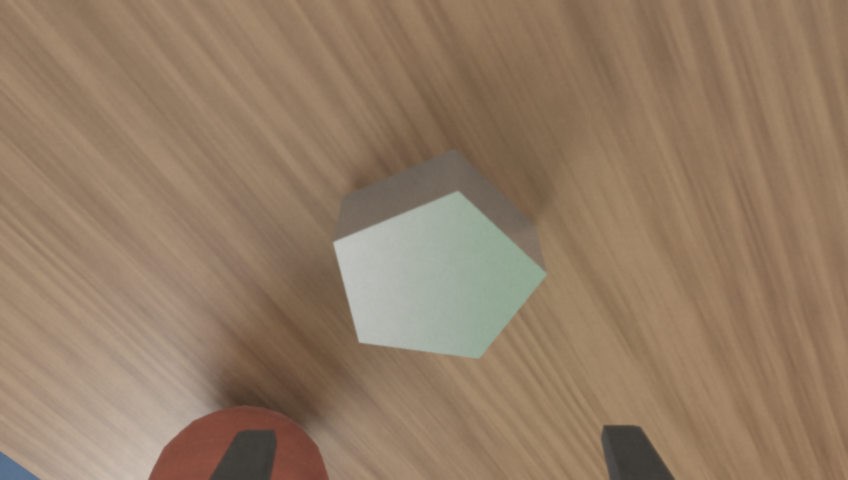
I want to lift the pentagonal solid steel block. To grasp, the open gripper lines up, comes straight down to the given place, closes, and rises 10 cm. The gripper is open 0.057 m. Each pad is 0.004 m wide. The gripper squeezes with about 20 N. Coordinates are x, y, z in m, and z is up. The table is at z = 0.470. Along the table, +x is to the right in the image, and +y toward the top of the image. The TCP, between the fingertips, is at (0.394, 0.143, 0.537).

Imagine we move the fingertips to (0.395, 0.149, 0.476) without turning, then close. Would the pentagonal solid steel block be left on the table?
No
